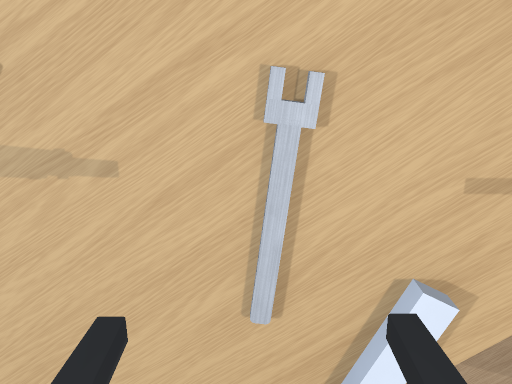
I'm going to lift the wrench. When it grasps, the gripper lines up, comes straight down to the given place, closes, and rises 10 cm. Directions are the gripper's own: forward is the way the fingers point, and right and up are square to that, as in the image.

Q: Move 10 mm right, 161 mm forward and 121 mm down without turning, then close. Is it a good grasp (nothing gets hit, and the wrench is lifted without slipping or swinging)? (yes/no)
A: no

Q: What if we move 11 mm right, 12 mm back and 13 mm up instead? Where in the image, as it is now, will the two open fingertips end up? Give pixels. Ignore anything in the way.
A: (149, 315) and (442, 311)

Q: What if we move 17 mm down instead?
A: (131, 375) and (382, 372)

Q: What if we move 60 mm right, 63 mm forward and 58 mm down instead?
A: (294, 352) and (461, 351)

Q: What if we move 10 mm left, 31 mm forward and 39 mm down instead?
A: (131, 366) and (332, 364)
